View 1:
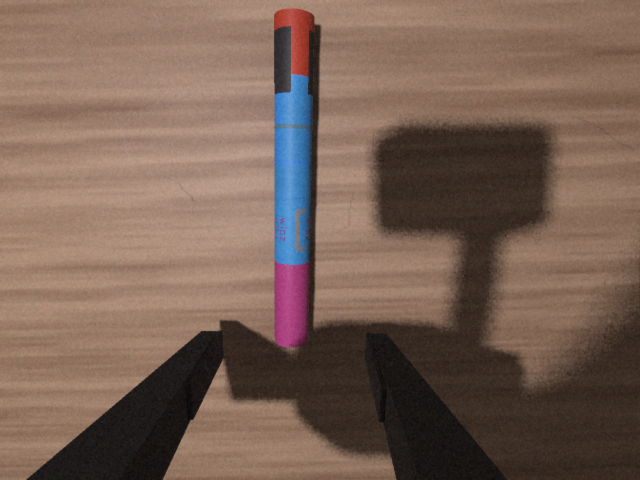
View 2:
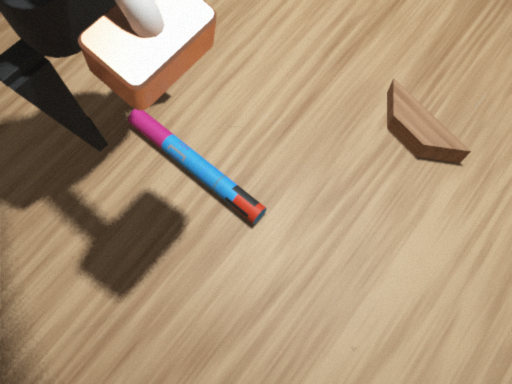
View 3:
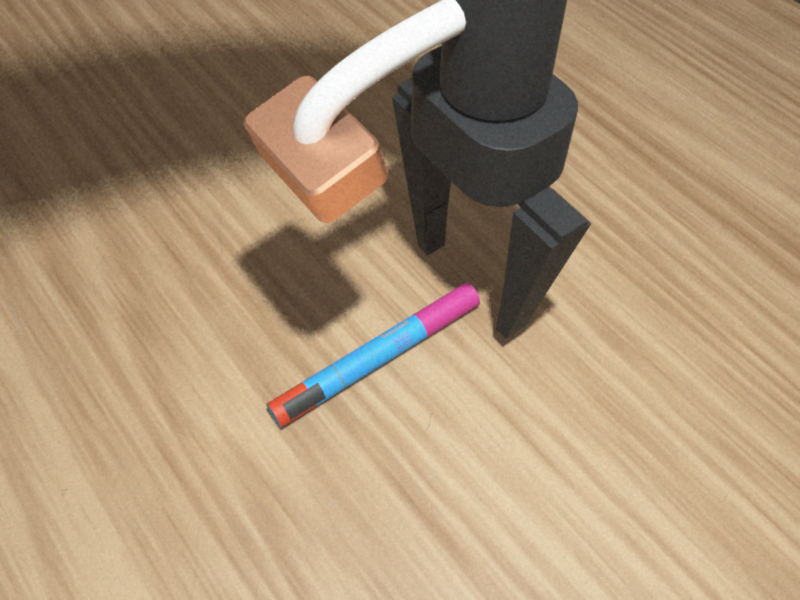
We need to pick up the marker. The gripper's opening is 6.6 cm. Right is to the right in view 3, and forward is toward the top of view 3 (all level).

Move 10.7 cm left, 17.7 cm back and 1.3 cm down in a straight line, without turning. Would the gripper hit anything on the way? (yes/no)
yes
